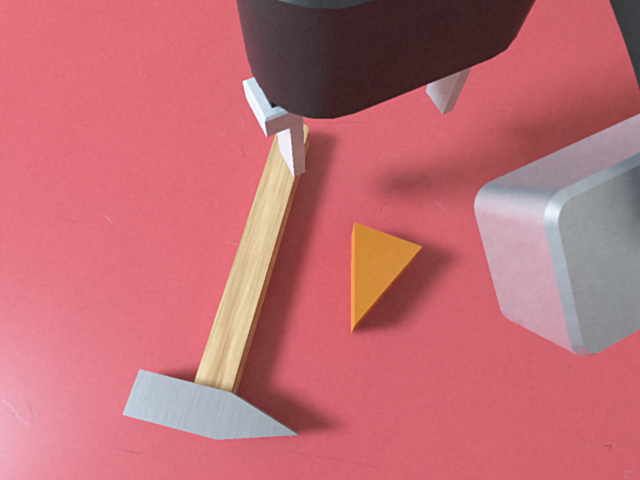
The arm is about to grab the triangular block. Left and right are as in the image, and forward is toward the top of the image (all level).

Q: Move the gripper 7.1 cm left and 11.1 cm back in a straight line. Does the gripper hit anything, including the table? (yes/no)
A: no
